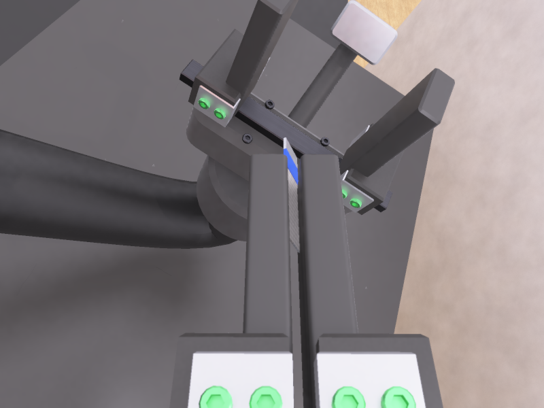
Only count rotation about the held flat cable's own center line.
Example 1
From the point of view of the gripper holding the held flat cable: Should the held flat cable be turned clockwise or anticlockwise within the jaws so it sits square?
clockwise
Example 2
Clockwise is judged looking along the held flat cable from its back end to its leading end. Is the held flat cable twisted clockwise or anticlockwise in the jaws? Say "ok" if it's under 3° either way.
anticlockwise
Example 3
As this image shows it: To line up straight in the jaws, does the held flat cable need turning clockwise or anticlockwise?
clockwise
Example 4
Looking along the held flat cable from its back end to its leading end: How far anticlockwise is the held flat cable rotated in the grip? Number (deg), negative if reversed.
22.0
